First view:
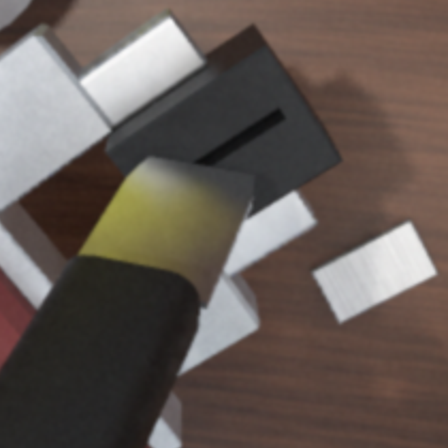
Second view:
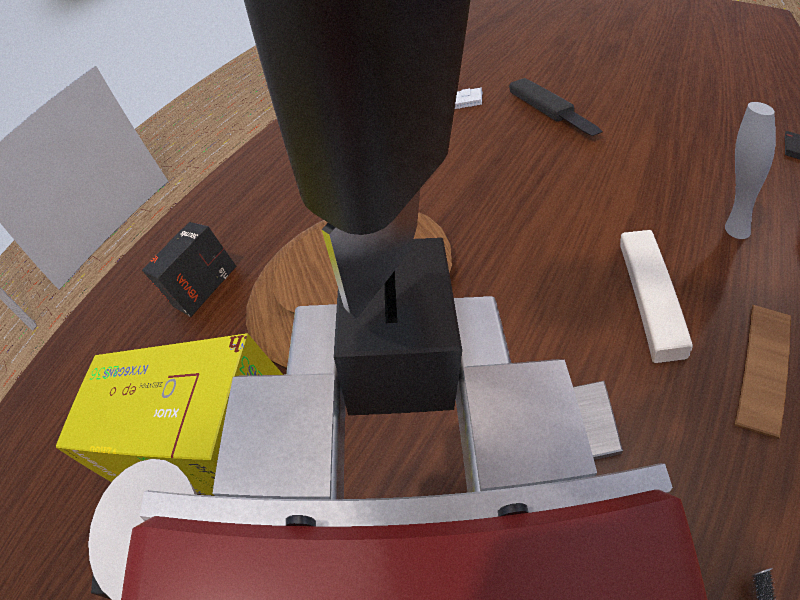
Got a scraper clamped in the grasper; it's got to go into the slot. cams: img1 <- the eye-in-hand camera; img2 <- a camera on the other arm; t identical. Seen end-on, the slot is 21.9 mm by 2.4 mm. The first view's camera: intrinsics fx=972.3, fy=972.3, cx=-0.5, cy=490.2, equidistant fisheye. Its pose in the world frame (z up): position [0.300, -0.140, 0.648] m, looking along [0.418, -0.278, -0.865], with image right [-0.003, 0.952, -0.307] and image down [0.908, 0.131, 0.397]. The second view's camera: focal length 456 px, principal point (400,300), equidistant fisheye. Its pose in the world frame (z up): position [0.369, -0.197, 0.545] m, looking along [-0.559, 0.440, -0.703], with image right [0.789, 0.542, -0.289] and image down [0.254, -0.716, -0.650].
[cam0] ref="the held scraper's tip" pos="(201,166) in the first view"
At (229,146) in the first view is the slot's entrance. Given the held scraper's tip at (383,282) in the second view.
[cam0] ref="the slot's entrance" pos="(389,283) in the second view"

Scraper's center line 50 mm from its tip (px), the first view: (98,360)
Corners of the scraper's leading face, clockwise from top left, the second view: (407,249), (410,250), (356,319), (354,317)
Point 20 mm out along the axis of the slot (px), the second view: (385,206)
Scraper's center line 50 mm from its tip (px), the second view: (372,87)
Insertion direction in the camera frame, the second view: [0.03, 0.68, 0.73]
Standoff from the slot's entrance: 5 mm
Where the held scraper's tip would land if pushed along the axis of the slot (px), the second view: (384,301)
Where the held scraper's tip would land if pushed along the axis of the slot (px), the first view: (200,157)

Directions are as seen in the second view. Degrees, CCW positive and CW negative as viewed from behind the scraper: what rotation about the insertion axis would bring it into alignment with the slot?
38°

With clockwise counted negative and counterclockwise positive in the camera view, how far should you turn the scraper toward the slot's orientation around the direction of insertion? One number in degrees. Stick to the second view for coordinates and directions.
+38°

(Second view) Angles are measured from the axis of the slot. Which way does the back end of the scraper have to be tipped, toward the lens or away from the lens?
Away from the lens

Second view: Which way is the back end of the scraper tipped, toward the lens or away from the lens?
Toward the lens

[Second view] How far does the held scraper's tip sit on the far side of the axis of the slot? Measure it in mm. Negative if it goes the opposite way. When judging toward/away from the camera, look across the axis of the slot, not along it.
-5

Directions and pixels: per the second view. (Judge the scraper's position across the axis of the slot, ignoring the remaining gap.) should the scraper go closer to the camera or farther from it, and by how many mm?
farther from the camera, 5 mm

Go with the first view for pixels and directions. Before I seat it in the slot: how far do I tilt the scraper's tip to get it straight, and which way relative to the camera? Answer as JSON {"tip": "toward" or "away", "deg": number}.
{"tip": "away", "deg": 11}

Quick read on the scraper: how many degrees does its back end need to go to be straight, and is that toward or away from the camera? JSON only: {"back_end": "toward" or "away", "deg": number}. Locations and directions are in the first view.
{"back_end": "toward", "deg": 11}
